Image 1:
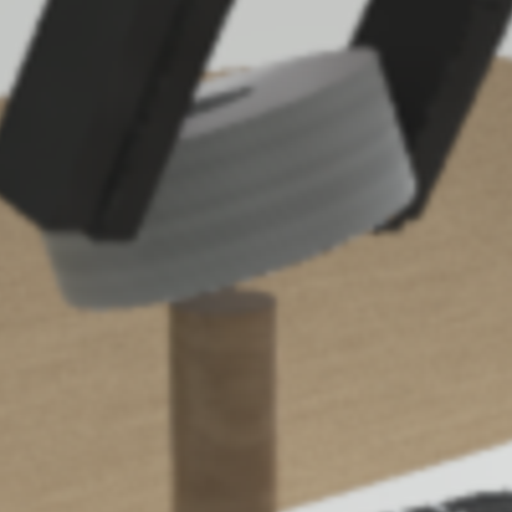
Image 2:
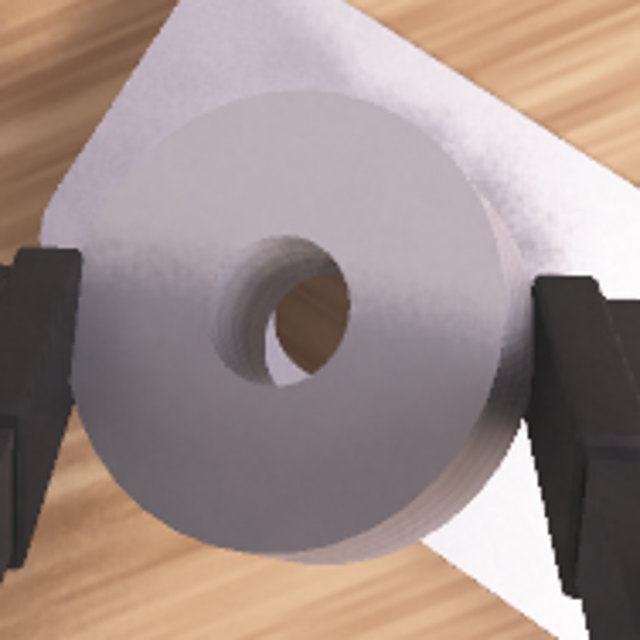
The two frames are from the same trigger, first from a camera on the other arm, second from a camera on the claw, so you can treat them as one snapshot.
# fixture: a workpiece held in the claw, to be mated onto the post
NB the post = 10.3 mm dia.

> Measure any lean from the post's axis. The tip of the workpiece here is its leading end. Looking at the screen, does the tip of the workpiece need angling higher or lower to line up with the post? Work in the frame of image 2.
Higher
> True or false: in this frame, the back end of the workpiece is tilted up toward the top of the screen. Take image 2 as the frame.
True
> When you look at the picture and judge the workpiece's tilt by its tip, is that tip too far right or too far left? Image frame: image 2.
The tip is too far right.
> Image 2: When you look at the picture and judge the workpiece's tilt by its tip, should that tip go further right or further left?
The tip should go further left.
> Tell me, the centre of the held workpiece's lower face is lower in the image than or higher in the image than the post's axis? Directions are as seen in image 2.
lower
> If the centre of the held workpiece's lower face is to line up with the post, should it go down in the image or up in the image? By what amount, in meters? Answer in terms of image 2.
up, 0.002 m
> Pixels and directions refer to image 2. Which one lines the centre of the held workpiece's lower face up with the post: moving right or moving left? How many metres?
0.000 m
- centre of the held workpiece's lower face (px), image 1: [238, 242]
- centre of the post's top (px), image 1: [222, 300]
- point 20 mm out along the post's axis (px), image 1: [221, 87]
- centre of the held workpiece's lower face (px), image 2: [329, 341]
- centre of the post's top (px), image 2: [333, 317]
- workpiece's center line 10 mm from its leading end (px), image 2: [291, 317]
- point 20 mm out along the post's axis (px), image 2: [296, 334]
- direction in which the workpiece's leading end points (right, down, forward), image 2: [0.29, 0.38, 0.88]
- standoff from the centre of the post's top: 0.006 m
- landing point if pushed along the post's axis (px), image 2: [338, 336]
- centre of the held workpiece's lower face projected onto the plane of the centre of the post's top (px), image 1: [239, 302]
